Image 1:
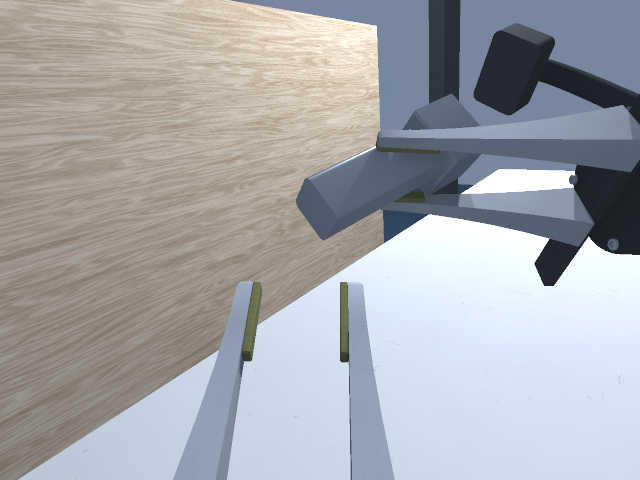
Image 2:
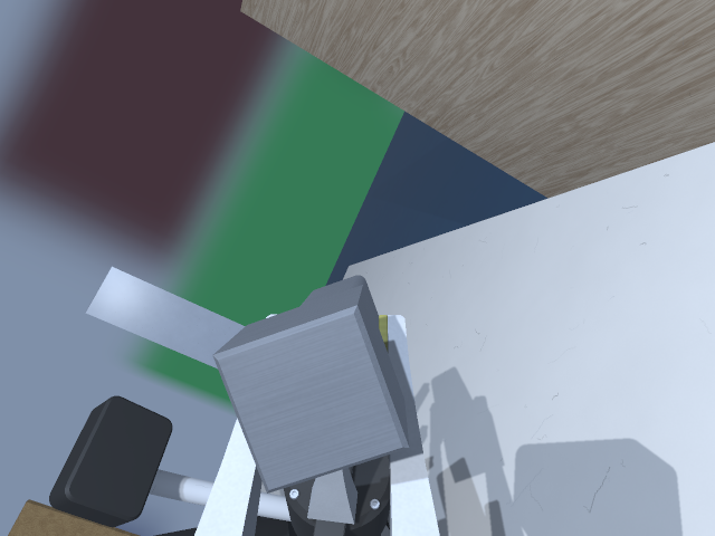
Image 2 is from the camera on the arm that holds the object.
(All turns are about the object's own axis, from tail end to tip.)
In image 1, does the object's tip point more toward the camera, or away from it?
Toward
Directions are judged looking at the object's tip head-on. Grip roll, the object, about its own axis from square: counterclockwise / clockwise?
Clockwise
